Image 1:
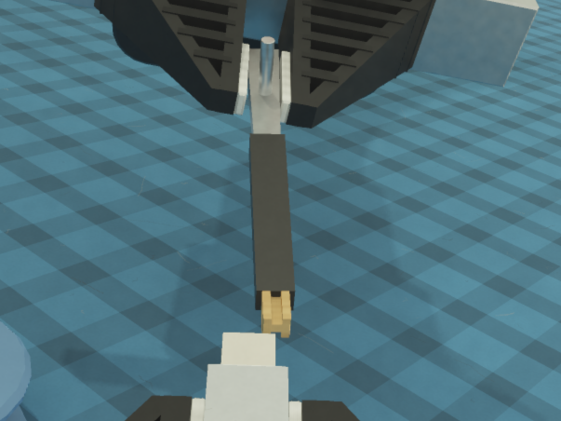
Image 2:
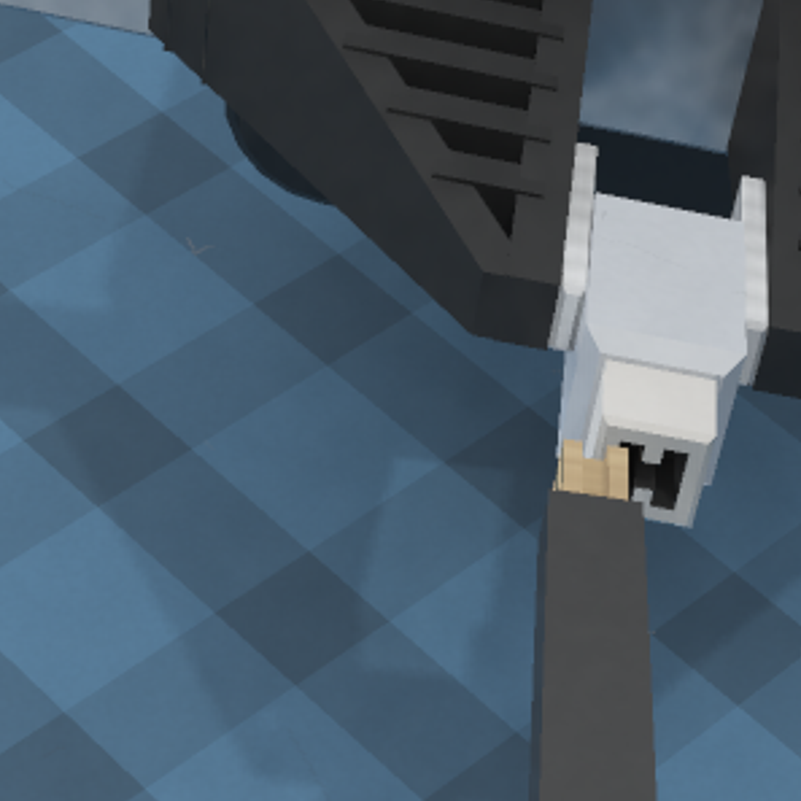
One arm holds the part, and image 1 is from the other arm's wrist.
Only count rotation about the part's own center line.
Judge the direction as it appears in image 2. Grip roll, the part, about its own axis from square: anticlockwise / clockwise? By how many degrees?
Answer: clockwise, 9°
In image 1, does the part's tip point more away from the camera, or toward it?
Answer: toward
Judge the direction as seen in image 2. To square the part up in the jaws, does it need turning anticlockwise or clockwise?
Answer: anticlockwise
